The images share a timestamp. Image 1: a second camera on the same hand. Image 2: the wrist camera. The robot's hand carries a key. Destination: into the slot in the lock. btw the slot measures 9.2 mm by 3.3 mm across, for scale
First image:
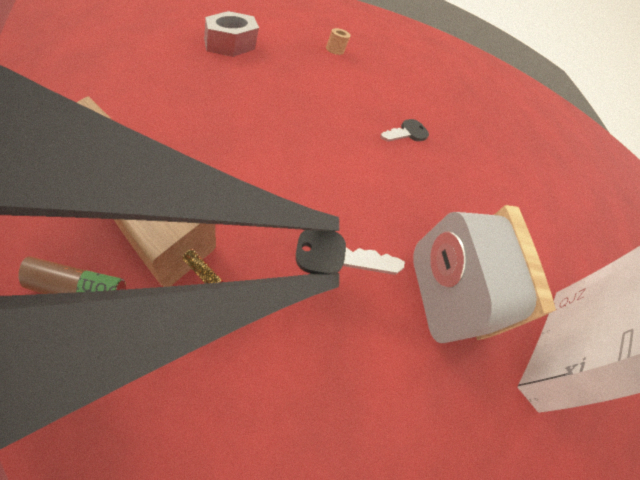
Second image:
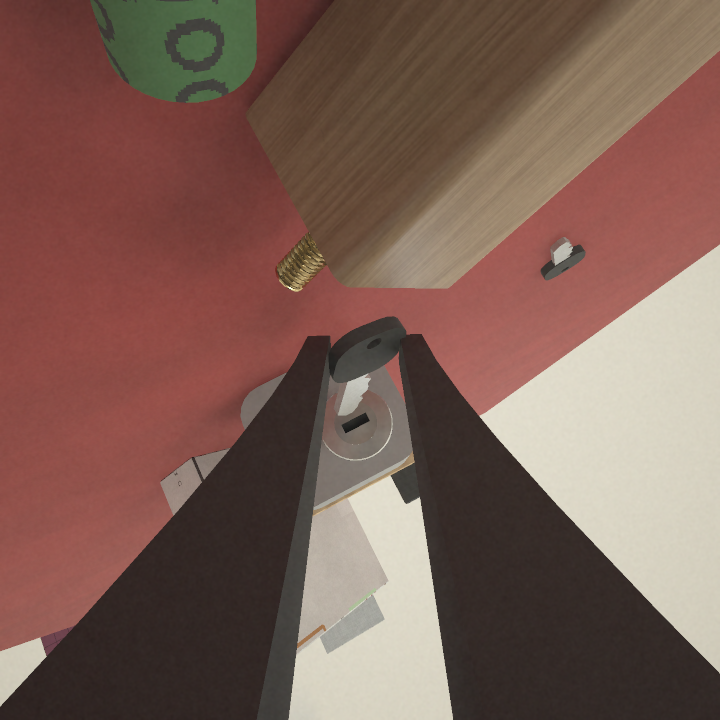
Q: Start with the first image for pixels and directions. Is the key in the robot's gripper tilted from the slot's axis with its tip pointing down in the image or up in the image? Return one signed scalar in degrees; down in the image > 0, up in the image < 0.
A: 11
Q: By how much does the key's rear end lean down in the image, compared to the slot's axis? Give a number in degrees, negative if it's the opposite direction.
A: -11
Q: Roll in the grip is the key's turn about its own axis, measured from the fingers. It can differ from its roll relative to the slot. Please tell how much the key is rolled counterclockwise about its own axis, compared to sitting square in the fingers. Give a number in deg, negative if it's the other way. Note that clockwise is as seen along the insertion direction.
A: 29
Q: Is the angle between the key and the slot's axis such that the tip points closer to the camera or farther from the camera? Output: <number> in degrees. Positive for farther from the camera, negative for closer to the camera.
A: -14
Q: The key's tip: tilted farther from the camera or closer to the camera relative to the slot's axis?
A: closer
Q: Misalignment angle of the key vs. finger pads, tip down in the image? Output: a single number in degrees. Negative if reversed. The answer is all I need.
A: 10
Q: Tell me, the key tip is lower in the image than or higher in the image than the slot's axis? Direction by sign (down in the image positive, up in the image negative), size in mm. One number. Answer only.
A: 2.1
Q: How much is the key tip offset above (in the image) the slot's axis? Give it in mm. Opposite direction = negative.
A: -2.1
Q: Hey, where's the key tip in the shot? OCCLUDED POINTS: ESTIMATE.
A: (403, 265)
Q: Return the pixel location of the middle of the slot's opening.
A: (446, 259)
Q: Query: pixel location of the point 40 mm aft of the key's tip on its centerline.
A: (306, 248)
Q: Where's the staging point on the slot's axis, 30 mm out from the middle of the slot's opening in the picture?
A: (387, 260)
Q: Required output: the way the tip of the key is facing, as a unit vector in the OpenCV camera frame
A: [0.98, 0.17, 0.04]
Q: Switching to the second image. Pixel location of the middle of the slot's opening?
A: (355, 422)
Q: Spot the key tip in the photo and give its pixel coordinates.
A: (346, 410)
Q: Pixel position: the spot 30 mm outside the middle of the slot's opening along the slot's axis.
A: (353, 406)
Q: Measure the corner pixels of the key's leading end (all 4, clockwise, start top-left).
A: (341, 408), (348, 405), (352, 412), (345, 415)
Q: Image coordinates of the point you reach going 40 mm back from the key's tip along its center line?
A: (370, 337)
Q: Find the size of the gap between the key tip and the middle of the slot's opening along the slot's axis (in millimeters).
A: 22.6 mm
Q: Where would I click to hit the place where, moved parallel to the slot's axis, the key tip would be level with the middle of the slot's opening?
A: (349, 422)
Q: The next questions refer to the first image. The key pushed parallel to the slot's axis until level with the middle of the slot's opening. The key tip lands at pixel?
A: (445, 264)
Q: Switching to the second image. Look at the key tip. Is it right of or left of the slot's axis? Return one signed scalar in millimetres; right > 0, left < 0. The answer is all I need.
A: -2.1
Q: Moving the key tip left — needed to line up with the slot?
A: no
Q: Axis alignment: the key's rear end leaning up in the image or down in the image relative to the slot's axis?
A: up
